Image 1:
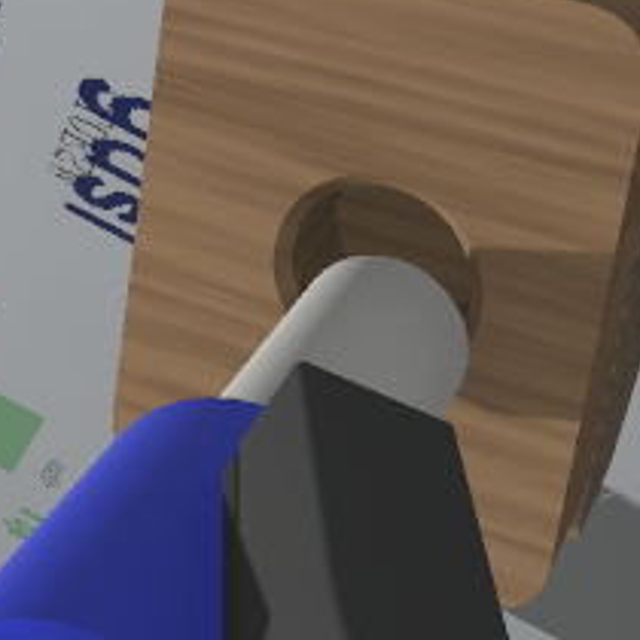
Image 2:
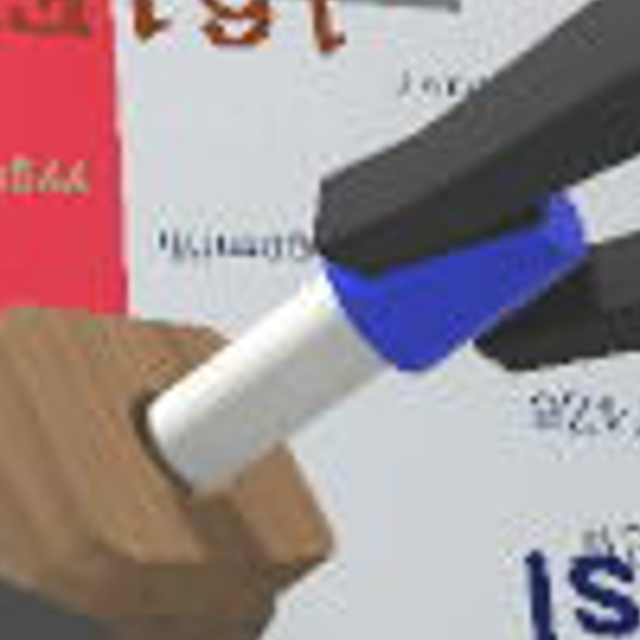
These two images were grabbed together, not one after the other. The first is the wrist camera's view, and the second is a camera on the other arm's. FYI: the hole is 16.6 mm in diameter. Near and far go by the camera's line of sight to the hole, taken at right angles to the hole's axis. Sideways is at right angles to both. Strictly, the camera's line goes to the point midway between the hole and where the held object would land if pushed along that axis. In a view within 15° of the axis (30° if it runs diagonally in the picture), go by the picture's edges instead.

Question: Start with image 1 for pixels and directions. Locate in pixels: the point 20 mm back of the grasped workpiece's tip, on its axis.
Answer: (313, 441)

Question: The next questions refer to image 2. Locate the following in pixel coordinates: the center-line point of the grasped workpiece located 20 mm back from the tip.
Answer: (288, 371)

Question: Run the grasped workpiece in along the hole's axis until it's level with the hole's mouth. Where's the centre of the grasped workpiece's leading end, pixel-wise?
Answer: (171, 456)

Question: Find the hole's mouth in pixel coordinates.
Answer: (179, 444)

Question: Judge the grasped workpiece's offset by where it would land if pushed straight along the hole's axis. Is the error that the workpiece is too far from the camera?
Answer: No

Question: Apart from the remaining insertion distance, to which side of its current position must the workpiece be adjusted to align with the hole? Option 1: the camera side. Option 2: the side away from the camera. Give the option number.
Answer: 2

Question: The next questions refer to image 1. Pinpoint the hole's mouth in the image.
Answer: (375, 279)

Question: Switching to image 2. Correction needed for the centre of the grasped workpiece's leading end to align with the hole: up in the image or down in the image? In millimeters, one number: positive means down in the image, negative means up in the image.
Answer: -0.6

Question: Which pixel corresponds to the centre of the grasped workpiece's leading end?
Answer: (183, 446)

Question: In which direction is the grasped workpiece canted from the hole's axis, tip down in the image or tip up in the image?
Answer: Up

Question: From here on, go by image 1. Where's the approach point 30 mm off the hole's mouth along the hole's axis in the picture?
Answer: (241, 442)

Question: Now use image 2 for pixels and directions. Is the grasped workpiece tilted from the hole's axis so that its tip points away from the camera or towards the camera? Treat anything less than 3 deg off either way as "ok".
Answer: ok

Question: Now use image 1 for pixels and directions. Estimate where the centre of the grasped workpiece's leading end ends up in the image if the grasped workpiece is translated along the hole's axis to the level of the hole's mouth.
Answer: (393, 323)

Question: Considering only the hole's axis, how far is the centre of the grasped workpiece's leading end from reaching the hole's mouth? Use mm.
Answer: 2.5 mm

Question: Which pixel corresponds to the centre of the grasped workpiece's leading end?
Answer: (384, 335)
